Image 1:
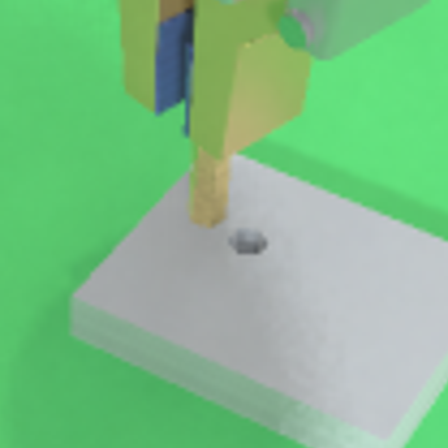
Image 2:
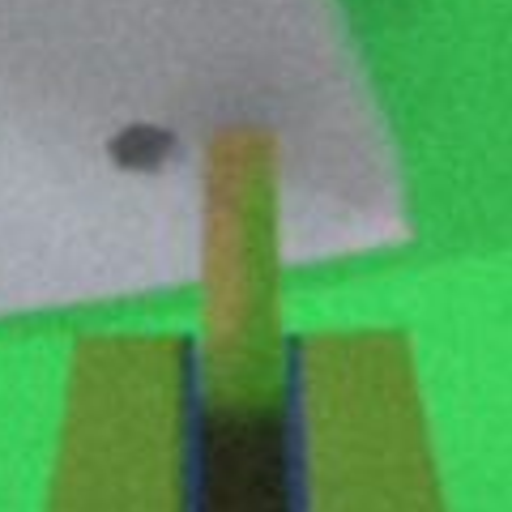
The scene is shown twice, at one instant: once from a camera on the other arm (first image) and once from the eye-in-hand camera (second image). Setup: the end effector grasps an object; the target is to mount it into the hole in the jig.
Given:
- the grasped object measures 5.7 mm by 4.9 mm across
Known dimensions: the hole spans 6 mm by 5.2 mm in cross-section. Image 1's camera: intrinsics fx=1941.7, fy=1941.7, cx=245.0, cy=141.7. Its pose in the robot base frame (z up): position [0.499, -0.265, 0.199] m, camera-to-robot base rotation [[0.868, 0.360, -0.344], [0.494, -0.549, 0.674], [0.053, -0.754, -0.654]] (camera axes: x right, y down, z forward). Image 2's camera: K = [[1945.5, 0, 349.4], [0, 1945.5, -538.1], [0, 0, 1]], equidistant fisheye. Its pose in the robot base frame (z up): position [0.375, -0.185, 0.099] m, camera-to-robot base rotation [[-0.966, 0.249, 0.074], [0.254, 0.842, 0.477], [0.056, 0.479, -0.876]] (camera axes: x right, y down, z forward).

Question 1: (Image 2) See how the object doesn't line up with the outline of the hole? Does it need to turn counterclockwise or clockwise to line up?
counterclockwise
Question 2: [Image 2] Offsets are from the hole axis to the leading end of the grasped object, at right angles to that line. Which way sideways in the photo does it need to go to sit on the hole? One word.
left
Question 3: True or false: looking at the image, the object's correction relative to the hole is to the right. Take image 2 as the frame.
False
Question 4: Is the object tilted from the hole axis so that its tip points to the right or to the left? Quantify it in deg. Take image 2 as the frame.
0°
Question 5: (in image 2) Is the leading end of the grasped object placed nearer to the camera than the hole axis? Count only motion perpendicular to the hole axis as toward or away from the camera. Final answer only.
yes
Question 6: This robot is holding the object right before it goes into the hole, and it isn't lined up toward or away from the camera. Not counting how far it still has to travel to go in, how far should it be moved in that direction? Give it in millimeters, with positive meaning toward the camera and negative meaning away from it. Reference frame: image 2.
-2.4 mm
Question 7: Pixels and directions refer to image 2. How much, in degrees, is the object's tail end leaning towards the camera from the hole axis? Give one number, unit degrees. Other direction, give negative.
-1
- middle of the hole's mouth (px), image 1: x=248, y=241
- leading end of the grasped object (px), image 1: x=206, y=216
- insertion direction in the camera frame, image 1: [-0.05, 0.75, 0.65]
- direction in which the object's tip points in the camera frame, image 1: [-0.07, 0.76, 0.65]
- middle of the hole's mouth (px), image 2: x=146, y=150
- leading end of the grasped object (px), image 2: x=238, y=147
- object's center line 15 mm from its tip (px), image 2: x=241, y=324
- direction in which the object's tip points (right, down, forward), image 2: [-0.05, -0.50, 0.87]
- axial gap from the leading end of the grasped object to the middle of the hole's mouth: 1.7 mm
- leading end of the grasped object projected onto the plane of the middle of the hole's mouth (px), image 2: x=238, y=129
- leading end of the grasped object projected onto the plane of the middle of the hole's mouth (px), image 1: x=206, y=225
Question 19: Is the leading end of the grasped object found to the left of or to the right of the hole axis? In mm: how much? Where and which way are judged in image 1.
6.1 mm left
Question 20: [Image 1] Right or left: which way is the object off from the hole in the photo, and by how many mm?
Left, 6.1 mm
